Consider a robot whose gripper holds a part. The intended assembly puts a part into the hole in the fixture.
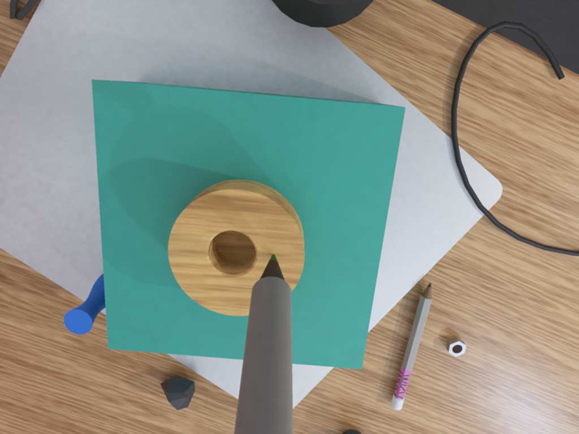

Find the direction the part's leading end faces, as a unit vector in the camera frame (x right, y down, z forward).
[0.00, -0.48, 0.88]
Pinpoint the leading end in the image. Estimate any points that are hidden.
(273, 255)
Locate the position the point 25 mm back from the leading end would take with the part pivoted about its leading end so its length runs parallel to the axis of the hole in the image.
(271, 275)
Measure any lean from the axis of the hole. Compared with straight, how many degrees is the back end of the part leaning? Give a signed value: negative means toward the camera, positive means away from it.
+10°
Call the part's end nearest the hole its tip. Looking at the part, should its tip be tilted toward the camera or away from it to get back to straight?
away
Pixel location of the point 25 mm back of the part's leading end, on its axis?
(272, 283)
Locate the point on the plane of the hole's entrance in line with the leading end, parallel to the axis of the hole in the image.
(273, 255)
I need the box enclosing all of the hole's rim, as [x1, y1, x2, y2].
[208, 231, 255, 275]
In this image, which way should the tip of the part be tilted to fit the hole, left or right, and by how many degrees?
Right, 3 degrees
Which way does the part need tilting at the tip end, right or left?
Right
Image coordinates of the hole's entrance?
(231, 253)
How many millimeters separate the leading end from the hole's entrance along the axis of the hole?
0 mm
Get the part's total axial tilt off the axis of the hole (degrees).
10 degrees
